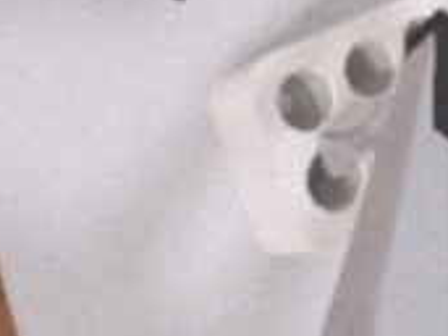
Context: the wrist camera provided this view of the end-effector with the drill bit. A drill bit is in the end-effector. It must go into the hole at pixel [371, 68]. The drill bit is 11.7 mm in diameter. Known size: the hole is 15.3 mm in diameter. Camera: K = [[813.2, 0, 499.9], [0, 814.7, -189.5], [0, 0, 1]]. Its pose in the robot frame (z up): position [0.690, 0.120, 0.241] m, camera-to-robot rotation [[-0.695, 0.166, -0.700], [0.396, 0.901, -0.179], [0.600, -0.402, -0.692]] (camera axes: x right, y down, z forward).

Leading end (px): (330, 154)
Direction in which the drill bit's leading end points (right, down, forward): [-0.60, 0.53, 0.61]
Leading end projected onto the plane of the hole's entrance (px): (326, 155)
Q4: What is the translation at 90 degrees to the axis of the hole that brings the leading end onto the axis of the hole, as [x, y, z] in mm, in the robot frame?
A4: [-20.9, -14.7, 0.0]
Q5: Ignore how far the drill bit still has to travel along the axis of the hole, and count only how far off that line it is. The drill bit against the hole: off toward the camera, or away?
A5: toward the camera
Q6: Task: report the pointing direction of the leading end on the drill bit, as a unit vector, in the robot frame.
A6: [0.08, 0.13, -0.99]
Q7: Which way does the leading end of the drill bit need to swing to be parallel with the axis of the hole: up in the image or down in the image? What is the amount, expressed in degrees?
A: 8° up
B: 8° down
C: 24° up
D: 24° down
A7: A
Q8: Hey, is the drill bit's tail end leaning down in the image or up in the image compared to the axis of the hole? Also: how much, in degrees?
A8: 8° up
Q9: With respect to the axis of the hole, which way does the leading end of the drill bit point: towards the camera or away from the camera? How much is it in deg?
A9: 3° towards
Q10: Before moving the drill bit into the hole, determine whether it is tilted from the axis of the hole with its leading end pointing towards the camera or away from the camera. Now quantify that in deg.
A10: 3° towards
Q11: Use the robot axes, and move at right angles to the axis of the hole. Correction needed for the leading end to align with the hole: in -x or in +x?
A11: -x
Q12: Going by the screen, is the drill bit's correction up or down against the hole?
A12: The correction is up on the screen.
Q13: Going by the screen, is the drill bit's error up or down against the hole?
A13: The error is down on the screen.
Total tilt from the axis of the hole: 9°
